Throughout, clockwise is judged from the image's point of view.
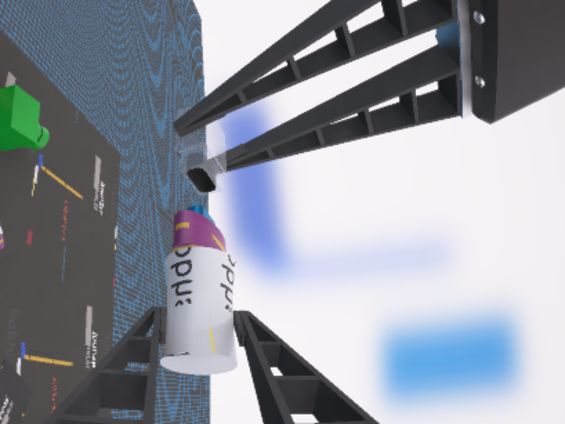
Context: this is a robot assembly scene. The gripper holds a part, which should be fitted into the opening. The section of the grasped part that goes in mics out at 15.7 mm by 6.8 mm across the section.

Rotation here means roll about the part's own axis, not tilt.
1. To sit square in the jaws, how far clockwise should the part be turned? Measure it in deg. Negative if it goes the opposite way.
+28

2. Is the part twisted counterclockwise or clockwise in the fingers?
counterclockwise
